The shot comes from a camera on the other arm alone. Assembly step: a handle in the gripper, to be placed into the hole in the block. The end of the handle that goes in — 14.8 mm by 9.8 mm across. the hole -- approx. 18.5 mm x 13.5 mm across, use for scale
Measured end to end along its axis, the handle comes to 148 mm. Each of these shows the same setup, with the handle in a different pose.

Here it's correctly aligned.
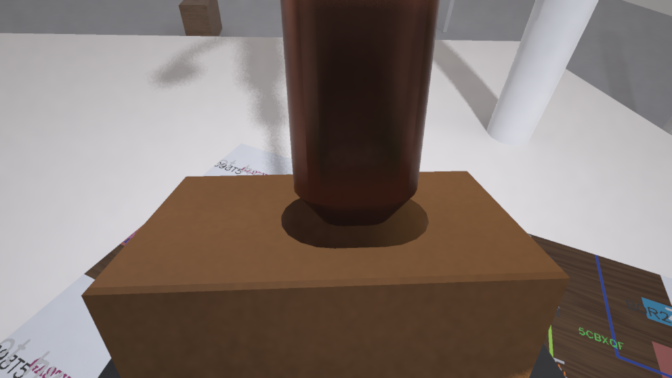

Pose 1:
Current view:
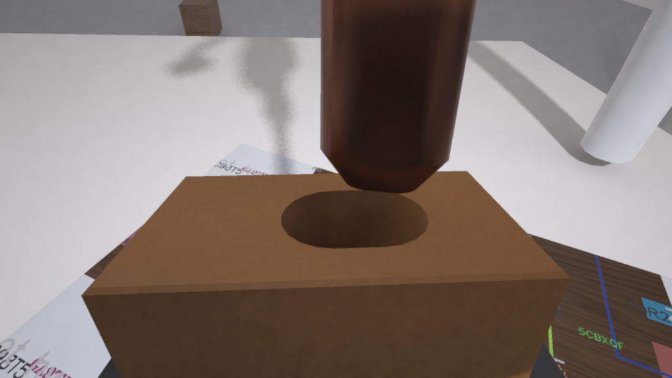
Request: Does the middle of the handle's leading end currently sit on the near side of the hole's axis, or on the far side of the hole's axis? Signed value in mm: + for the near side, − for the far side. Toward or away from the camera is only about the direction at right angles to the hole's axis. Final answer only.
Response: -0.6
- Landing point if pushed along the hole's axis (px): [378, 213]
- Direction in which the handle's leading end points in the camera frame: [-0.03, 0.91, 0.41]

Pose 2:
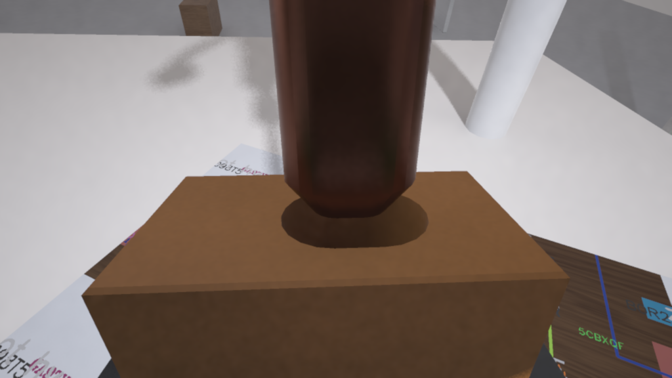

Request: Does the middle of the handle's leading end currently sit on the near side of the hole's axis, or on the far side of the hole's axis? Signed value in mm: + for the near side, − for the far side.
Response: +1.5
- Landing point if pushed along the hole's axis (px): [348, 221]
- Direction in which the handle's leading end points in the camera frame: [0.00, 0.89, 0.46]

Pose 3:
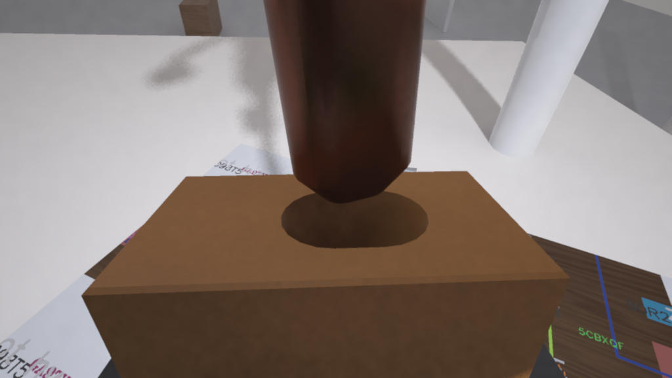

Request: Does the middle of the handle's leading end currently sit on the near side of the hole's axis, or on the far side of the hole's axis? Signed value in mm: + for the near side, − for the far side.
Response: -2.8
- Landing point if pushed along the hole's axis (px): [352, 203]
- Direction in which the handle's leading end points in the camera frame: [0.05, 0.79, 0.61]

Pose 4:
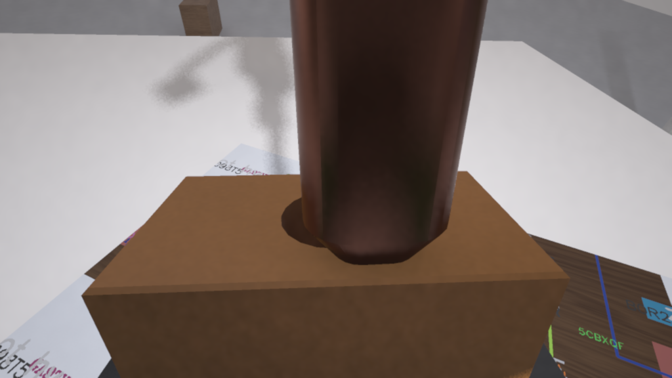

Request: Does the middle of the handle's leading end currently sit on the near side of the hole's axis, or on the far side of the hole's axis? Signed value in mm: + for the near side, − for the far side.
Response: +6.5
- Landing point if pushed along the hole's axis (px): [373, 247]
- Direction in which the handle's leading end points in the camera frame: [0.00, 0.89, 0.45]

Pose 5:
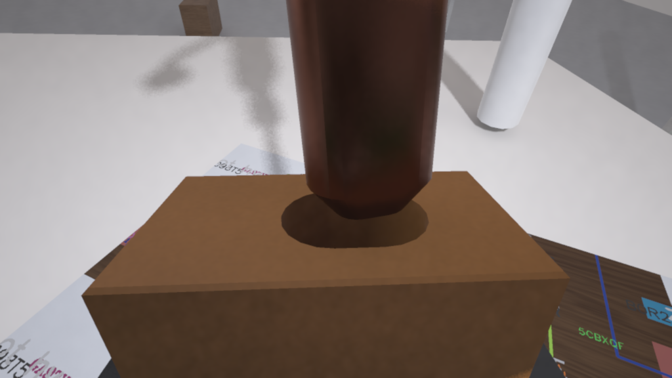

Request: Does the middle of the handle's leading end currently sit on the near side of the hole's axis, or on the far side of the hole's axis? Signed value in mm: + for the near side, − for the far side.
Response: +0.2
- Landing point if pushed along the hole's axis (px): [368, 216]
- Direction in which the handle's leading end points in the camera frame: [0.05, 0.88, 0.48]

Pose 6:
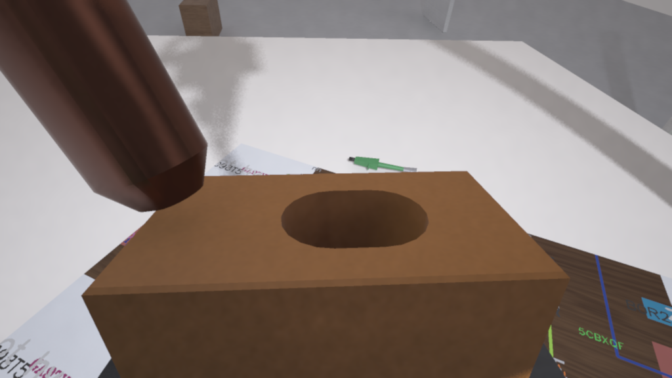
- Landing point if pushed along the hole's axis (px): [178, 223]
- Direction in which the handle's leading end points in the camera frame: [0.35, 0.85, 0.40]

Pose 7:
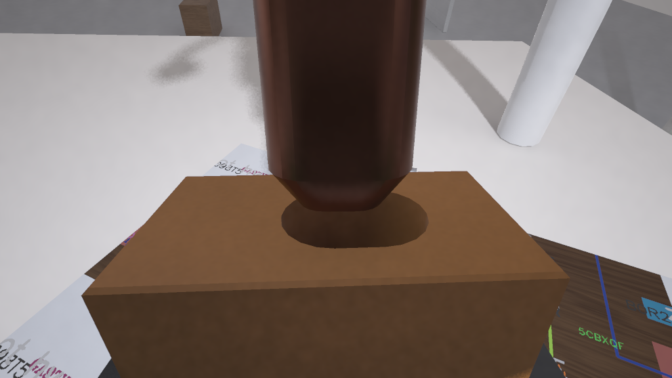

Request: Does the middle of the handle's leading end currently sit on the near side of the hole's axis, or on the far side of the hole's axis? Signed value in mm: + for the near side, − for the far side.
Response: +4.3
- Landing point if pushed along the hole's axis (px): [340, 234]
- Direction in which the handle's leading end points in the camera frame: [0.00, 0.93, 0.38]
